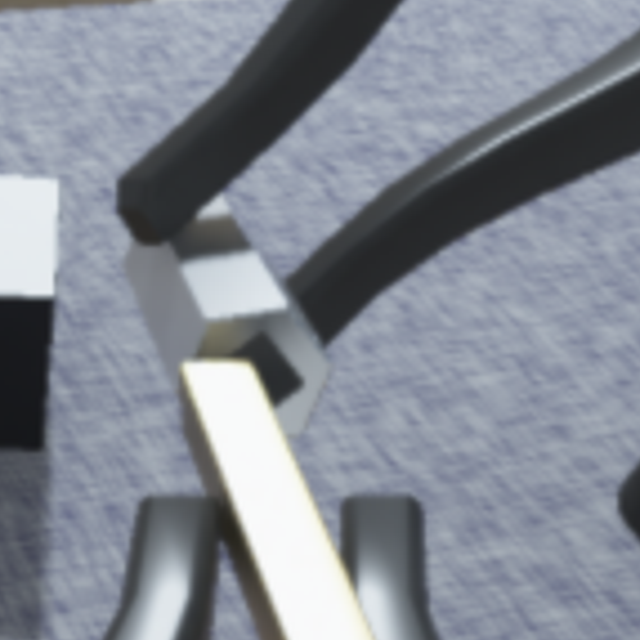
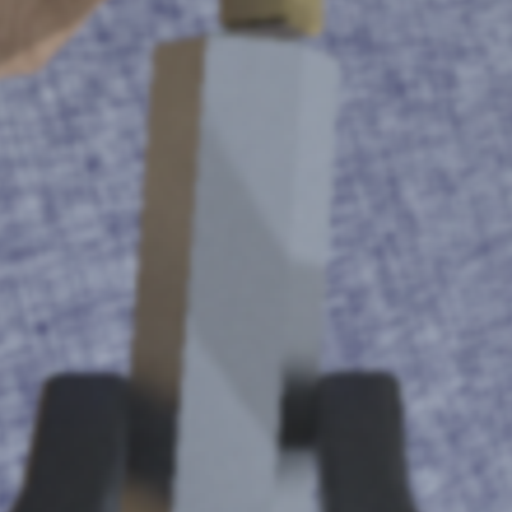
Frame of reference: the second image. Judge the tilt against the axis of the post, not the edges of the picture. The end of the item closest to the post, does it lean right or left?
It leans right.
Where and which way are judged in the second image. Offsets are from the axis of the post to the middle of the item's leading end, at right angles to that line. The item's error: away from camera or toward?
Toward the camera.
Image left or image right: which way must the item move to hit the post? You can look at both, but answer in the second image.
Image right
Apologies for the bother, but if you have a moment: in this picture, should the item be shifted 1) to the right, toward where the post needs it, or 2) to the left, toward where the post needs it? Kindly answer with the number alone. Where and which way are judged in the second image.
1
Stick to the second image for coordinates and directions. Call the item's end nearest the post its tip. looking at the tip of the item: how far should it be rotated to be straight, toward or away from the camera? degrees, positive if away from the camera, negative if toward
+1.6°
